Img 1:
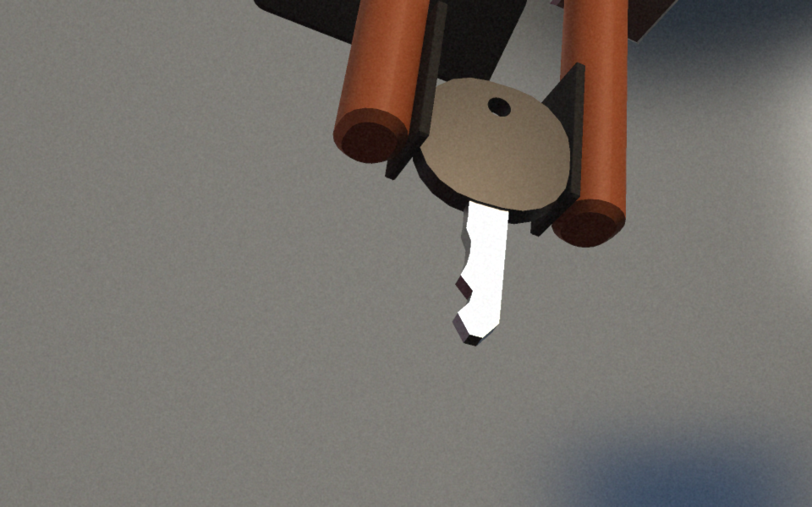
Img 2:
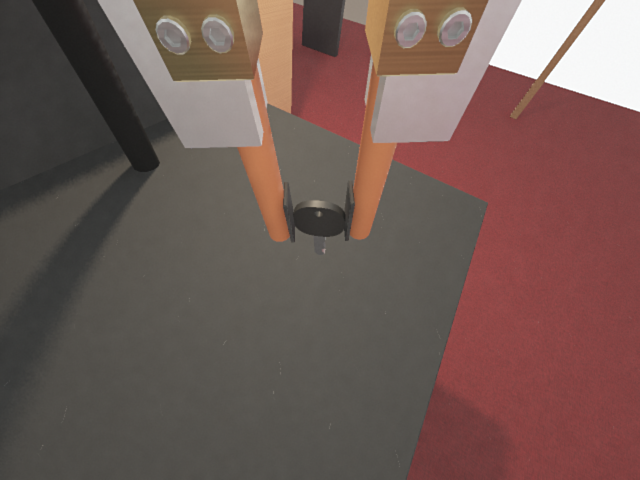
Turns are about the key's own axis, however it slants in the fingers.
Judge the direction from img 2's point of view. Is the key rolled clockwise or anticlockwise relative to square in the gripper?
Clockwise

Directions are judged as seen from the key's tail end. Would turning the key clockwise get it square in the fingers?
No
